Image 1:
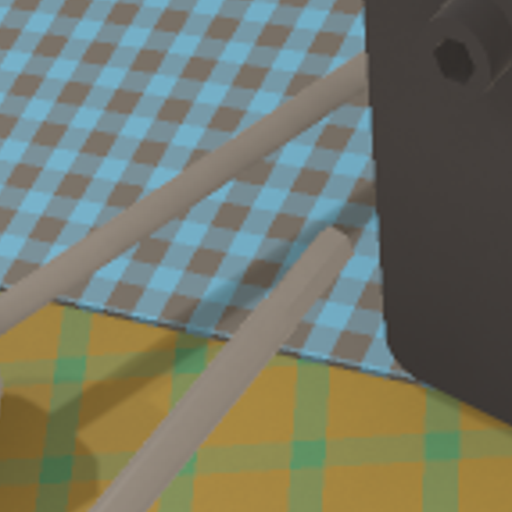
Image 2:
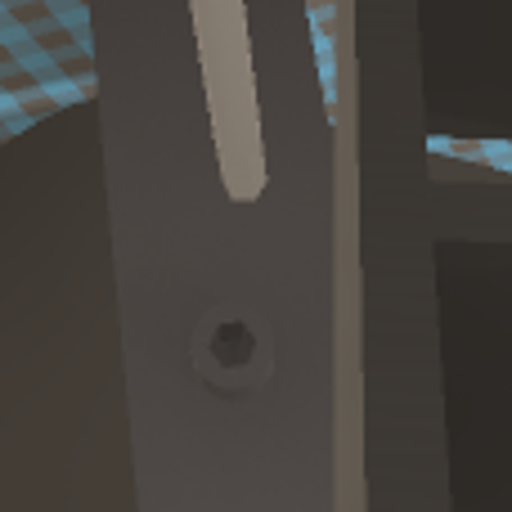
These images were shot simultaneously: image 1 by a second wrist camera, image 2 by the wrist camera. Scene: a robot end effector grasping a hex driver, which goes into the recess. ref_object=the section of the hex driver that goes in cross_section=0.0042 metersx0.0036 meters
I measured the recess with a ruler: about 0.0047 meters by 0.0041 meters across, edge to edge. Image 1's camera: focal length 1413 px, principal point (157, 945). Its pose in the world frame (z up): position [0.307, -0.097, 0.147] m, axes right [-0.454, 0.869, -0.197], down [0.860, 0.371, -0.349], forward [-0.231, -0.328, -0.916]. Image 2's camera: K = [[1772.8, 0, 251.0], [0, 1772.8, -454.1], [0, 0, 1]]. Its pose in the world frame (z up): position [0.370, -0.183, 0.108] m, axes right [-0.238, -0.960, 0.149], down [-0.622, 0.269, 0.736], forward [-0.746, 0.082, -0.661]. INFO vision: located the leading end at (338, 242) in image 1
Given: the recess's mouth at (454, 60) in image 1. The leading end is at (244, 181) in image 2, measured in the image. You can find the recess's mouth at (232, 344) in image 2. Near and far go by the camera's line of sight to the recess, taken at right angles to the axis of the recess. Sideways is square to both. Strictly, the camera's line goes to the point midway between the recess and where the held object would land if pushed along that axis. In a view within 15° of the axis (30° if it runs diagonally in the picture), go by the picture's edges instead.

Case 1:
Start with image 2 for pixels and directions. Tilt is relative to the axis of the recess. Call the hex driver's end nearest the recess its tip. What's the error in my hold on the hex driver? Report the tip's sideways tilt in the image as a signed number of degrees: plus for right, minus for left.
3°
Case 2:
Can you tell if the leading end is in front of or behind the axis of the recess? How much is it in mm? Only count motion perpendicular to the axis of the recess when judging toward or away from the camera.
behind, 9.9 mm
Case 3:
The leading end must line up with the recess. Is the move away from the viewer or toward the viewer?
toward
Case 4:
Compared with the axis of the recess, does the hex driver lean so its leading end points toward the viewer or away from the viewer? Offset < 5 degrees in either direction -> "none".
none
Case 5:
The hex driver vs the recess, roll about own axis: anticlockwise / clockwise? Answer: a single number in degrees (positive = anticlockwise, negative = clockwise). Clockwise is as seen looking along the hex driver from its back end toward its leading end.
-11
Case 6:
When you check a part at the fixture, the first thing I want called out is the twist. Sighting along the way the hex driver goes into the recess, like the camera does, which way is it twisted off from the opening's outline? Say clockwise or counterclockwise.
clockwise
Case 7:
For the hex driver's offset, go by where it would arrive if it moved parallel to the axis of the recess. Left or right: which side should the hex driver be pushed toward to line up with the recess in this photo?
left
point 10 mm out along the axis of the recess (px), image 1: (387, 132)
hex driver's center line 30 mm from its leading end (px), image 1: (153, 468)
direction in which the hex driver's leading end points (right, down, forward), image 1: [0.60, -0.79, 0.14]
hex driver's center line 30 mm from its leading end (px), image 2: (221, 29)
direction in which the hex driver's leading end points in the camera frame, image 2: [0.06, 0.68, 0.73]
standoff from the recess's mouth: 14.8 mm
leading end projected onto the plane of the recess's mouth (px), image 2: (247, 240)
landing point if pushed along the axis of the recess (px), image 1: (430, 141)
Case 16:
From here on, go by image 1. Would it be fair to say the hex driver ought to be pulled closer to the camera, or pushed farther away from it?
pulled
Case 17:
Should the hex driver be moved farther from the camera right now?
No
